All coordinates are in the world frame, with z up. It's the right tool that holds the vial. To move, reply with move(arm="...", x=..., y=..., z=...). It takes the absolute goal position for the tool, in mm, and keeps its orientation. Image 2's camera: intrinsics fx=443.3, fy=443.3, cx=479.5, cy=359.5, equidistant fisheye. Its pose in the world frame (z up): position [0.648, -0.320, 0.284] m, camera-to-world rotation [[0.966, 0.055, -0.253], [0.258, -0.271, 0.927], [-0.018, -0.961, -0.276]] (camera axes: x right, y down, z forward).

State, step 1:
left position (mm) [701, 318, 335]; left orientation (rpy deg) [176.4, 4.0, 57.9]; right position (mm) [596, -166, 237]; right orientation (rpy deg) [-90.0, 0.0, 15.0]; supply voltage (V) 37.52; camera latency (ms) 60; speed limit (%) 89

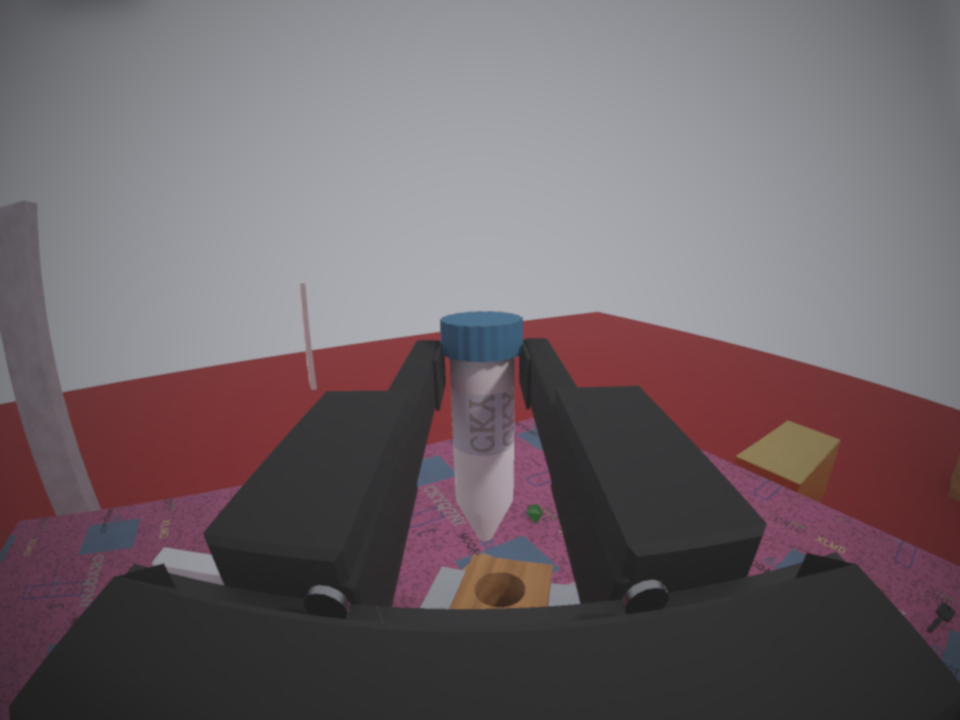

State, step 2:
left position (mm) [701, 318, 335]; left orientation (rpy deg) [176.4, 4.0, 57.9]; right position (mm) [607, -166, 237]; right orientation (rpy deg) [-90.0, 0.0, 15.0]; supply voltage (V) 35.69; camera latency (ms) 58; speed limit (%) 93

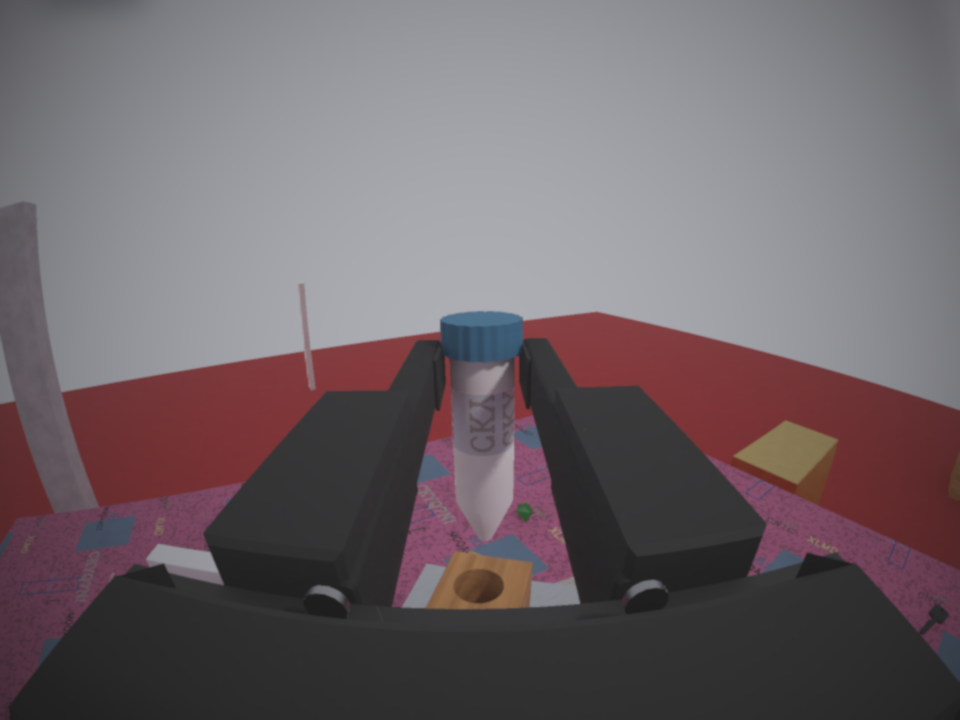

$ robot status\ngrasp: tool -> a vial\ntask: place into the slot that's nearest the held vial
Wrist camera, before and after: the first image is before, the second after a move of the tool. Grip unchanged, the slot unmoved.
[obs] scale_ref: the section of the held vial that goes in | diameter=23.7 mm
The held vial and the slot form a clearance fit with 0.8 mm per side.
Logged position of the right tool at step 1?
[596, -166, 237]
